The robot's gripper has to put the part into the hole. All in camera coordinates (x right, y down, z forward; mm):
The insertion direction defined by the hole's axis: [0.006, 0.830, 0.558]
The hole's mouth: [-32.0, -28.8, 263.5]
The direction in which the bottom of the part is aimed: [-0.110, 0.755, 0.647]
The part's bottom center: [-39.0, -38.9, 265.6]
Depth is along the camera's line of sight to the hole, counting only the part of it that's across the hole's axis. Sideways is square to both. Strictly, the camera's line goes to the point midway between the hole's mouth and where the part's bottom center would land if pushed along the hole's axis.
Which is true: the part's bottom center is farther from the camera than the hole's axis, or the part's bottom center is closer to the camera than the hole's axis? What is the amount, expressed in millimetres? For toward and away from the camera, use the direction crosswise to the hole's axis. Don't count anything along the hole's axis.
8 mm farther
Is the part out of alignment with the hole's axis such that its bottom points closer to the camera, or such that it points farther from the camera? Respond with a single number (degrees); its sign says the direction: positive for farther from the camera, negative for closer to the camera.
8
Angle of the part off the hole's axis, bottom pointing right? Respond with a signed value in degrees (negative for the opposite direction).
-6
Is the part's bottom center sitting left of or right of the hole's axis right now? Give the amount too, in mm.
6 mm left
